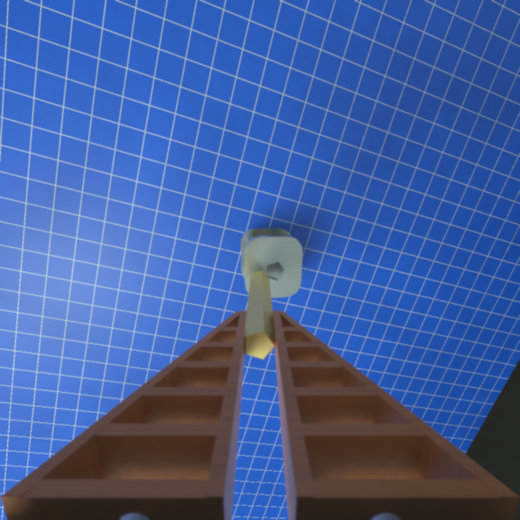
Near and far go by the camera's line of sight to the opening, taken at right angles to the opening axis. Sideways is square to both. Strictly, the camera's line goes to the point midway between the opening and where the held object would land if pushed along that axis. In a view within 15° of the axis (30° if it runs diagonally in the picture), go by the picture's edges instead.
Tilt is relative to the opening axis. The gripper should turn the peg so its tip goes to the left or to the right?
So the tip goes to the left.

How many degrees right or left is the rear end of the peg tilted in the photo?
6° left.

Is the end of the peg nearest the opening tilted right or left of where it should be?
right

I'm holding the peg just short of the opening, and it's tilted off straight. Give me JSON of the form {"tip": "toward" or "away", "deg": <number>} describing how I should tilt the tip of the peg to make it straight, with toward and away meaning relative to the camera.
{"tip": "toward", "deg": 6}

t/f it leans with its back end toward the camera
true

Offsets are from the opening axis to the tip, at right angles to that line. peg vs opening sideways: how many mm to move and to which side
11.3 mm, right

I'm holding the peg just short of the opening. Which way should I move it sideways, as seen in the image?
Right.

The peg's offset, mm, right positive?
-11.3 mm
